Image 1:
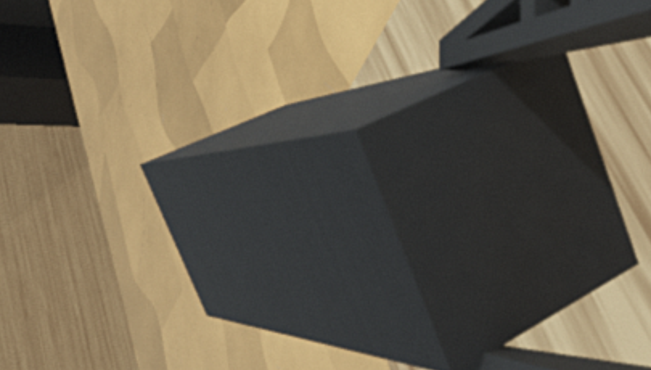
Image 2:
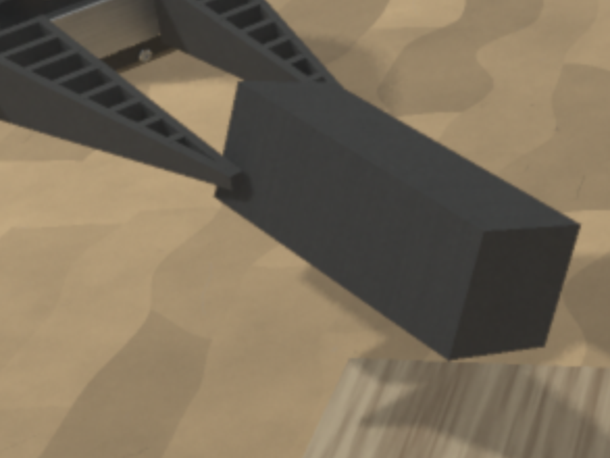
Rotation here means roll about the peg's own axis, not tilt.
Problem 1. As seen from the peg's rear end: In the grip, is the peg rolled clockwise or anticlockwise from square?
anticlockwise
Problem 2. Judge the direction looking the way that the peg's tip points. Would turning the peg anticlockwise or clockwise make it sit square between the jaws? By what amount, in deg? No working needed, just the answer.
23° clockwise
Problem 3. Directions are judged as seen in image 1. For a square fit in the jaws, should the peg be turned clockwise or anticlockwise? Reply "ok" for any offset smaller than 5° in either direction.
clockwise
